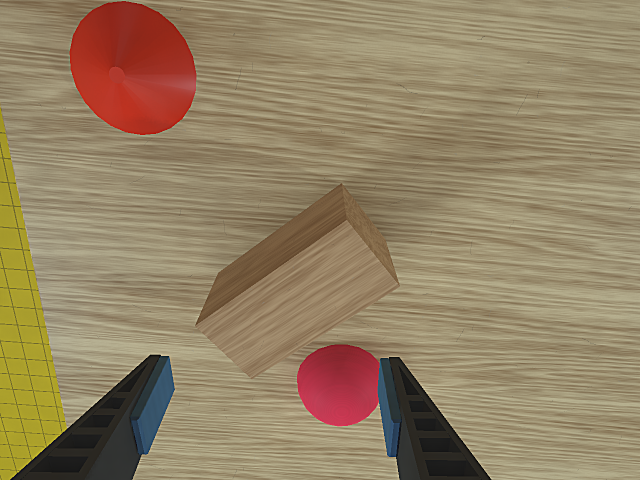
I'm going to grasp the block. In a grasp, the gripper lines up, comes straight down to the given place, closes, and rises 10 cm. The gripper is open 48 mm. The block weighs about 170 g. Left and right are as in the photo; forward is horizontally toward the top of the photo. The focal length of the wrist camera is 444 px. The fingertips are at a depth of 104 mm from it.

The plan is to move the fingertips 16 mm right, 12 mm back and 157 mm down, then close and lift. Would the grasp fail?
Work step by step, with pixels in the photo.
Open fingertips: [289, 198] and [373, 199]
Their height above the table: 21 mm
Way in: clear.
The fingers overlap it by 39 mm from their tips.
They meet a corner or a slope.
That's too steep for friction to hold.
Answer: Yes.

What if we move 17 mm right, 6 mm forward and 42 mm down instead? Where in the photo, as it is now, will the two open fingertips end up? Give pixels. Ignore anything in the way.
[264, 265] and [417, 267]

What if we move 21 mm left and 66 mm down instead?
[169, 249] and [299, 250]

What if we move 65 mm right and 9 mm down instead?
[441, 349] and [632, 351]

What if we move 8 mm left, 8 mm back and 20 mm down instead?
[168, 345] and [338, 347]
